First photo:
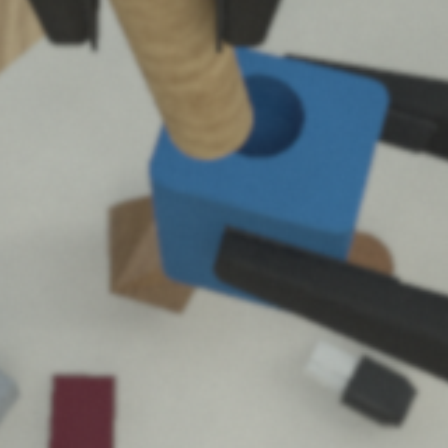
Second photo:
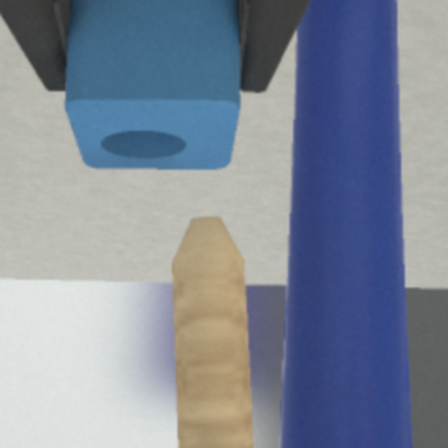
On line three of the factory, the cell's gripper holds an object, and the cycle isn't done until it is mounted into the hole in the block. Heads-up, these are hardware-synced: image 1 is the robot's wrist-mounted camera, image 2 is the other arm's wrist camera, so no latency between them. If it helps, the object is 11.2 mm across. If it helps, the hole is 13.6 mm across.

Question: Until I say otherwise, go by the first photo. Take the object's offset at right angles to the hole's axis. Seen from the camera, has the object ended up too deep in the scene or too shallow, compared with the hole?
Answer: Too shallow
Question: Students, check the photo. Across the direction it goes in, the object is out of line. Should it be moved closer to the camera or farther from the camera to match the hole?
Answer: Farther
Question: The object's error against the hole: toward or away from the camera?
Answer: Toward
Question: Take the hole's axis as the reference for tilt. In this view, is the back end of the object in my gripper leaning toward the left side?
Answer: Yes
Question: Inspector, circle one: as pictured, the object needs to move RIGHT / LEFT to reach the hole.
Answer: Right
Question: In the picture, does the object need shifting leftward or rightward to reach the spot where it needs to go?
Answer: It needs shifting rightward.
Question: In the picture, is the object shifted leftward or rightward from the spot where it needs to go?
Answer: It's shifted leftward.
